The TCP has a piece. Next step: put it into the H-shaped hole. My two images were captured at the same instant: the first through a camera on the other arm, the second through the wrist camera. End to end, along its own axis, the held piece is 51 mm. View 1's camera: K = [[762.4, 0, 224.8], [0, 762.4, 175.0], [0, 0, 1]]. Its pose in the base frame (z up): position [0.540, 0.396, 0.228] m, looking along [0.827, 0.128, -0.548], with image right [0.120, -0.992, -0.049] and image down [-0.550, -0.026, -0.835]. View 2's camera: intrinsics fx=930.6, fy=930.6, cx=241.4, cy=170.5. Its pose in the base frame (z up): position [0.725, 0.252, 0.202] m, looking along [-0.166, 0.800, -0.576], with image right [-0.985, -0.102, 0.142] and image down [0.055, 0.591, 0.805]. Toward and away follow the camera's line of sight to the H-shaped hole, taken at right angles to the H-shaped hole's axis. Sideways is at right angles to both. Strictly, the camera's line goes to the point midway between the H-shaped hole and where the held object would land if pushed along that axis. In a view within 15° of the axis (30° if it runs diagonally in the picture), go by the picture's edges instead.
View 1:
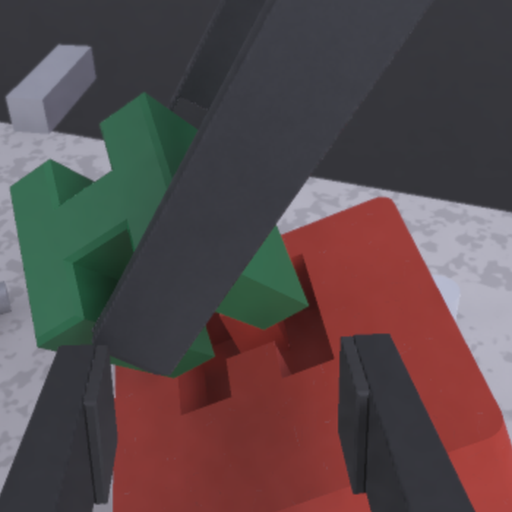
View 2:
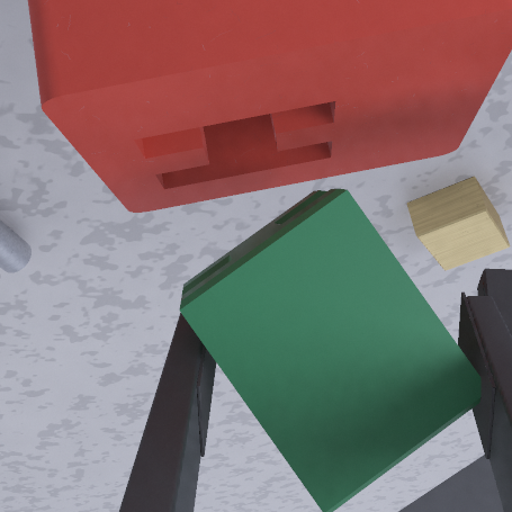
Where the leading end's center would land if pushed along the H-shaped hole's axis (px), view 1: (247, 325)
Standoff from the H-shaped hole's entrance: 21.0 mm

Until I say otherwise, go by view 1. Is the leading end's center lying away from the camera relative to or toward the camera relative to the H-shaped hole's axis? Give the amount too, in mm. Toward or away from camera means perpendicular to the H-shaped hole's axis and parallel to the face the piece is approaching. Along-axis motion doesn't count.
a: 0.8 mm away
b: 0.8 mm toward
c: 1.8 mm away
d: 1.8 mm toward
a

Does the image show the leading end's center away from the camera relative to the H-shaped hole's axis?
Yes

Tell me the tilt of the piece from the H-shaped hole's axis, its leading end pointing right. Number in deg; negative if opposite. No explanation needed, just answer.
20

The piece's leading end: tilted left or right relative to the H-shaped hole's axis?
Right
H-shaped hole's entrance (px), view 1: (245, 328)
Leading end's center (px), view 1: (218, 273)

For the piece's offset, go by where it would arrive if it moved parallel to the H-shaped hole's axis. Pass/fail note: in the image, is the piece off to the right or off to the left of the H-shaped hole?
Off to the right
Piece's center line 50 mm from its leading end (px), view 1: (91, 215)
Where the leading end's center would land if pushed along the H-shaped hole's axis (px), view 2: (237, 149)
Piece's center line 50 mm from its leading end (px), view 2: (386, 427)

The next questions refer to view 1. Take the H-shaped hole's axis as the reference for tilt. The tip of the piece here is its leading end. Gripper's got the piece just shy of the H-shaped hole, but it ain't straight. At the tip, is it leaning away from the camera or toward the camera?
Away

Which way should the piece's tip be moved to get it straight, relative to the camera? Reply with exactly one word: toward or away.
toward
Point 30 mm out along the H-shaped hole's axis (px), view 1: (202, 252)
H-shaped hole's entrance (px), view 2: (241, 149)
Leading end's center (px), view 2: (254, 240)

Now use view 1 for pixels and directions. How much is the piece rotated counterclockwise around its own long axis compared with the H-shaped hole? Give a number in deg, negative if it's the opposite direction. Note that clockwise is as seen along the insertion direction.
-1

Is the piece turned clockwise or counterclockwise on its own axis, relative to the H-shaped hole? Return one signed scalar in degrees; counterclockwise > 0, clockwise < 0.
-1
